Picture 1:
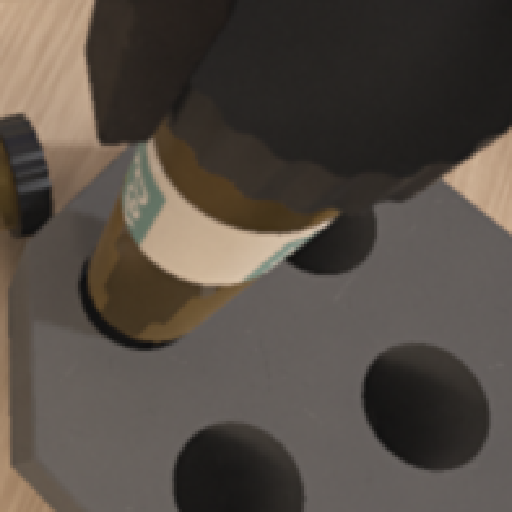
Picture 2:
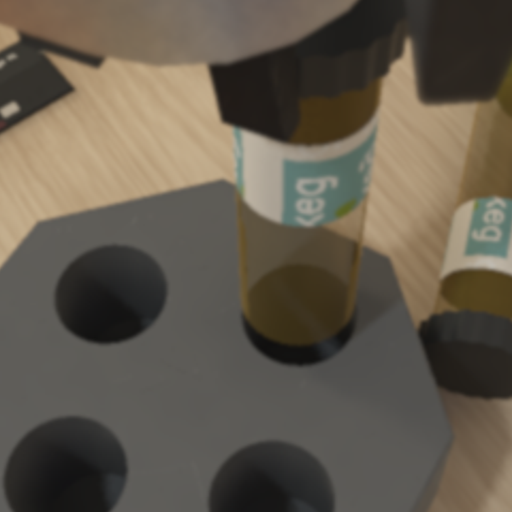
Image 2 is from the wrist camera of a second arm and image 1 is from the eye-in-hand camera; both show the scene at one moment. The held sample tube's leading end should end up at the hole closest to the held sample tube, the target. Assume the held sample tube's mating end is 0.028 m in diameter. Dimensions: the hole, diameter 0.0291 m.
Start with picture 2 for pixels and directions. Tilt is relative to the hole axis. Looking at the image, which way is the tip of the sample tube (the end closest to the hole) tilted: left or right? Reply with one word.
left
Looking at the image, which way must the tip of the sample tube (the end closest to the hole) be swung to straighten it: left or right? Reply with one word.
right
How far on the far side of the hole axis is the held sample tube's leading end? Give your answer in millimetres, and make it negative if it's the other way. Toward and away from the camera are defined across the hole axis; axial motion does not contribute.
0.0
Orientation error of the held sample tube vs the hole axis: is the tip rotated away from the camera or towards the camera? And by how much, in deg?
Towards, 5 degrees
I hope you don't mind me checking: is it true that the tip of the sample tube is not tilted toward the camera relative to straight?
No
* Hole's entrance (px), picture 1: (139, 289)
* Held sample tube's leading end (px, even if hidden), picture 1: (150, 280)
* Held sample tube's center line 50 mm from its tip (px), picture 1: (216, 193)
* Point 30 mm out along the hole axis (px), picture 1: (183, 248)
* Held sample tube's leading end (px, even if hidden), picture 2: (297, 297)
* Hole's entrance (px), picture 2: (299, 313)
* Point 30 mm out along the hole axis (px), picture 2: (297, 251)
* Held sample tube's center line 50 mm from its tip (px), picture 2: (303, 162)
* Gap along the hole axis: 8.3 mm
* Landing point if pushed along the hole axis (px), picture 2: (298, 313)
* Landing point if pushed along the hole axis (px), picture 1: (140, 290)
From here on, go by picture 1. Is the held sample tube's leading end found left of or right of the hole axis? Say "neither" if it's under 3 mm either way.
neither
